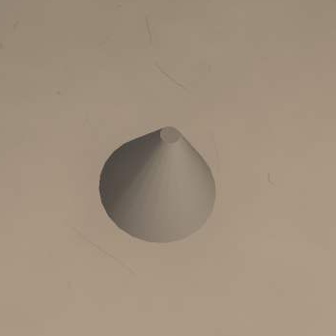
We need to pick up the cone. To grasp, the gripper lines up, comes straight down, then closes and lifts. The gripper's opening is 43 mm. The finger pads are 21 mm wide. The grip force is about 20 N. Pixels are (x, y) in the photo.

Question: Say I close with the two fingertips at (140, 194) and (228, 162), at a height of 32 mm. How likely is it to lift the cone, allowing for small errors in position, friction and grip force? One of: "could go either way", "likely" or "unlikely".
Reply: could go either way
